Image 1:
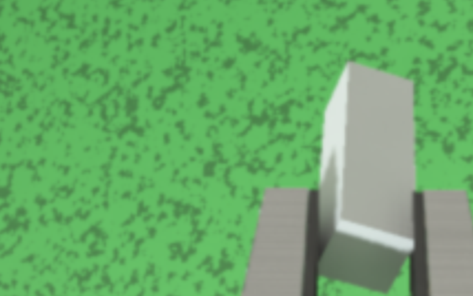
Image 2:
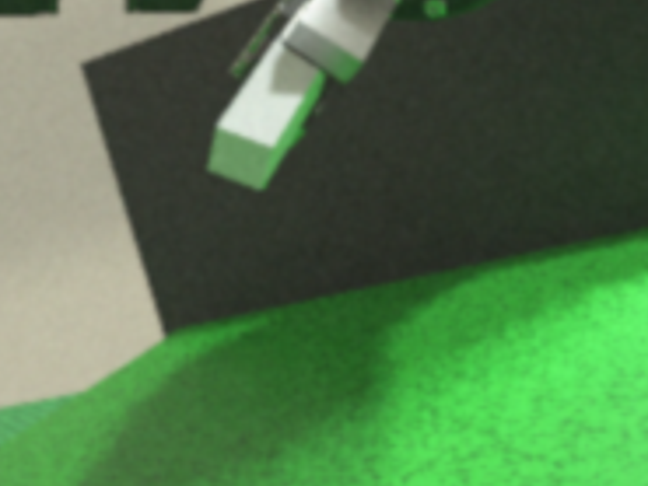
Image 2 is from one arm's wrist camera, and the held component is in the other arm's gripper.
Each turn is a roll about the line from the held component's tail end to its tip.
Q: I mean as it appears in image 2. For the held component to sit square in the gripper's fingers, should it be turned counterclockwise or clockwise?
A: clockwise
